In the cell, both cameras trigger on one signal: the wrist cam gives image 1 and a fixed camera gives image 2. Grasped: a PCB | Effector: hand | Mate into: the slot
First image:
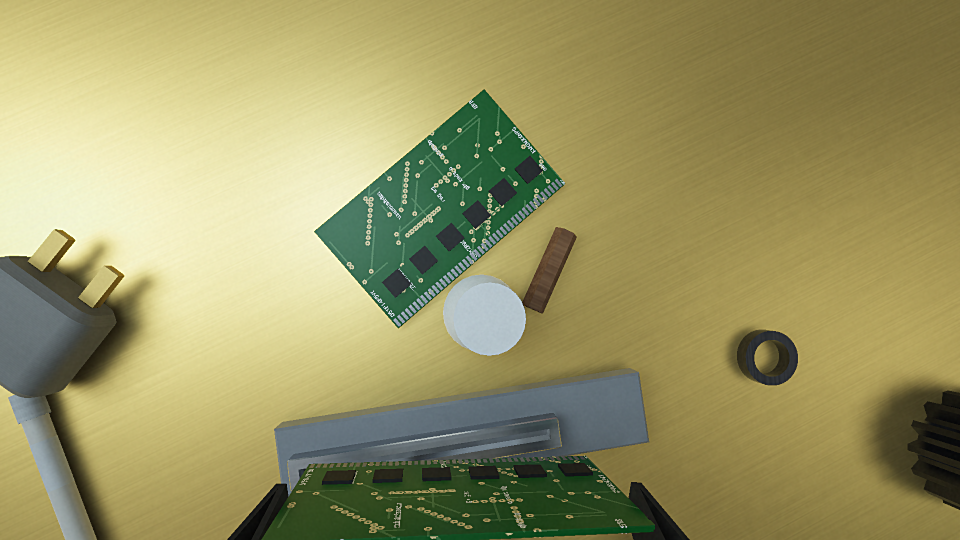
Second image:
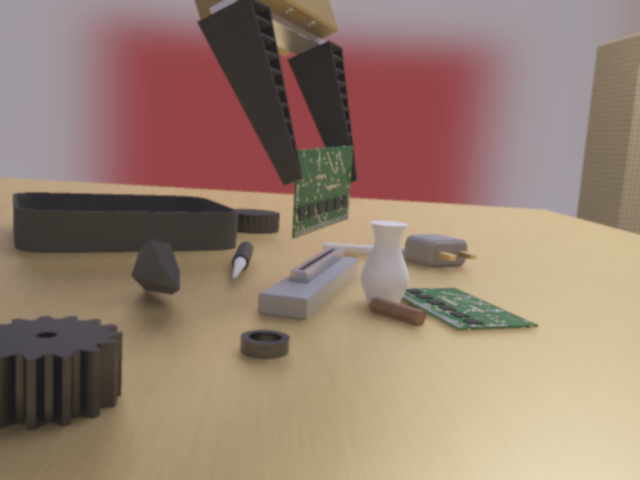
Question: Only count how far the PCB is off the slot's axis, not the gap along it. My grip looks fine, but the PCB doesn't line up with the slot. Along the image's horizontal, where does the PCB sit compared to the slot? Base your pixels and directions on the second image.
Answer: To the right of it.
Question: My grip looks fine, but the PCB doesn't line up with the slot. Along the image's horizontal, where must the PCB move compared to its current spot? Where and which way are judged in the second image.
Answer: To the left of it.
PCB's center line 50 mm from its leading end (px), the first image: [465, 535]
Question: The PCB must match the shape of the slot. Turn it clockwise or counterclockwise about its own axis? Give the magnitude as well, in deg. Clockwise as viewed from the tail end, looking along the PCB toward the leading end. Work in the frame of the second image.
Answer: Counterclockwise, 8°
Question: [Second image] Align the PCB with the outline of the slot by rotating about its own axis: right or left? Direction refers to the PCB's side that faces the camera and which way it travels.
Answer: Right
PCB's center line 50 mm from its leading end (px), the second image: [327, 149]
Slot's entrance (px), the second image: [319, 258]
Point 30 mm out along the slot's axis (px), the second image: [322, 212]
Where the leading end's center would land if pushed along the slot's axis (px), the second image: [320, 260]
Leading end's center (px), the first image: [451, 461]
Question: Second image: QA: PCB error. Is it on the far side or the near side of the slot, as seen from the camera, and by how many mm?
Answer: Near side, 9.6 mm
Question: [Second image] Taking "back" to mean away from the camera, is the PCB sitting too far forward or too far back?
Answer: too far forward
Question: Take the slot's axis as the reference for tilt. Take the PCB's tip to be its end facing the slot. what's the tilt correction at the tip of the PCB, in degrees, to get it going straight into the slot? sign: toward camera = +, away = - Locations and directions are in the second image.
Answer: +3°
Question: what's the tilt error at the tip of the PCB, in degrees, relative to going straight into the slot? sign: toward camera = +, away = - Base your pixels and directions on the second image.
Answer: -3°
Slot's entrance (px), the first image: [426, 454]
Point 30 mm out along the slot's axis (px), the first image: [423, 486]
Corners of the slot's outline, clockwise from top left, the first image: [298, 469], [548, 429], [550, 439], [300, 480]
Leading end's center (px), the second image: [322, 228]
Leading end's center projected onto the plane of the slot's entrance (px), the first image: [450, 441]
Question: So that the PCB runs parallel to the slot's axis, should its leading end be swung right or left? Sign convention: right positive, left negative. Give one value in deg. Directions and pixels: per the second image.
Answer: -1
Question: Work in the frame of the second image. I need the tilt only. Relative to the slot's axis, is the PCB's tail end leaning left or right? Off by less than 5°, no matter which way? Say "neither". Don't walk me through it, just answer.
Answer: neither
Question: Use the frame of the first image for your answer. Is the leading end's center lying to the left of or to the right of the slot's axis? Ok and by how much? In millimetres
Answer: Right, 8.5 mm
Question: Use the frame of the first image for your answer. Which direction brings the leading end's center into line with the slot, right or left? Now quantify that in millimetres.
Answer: Left, 8.5 mm
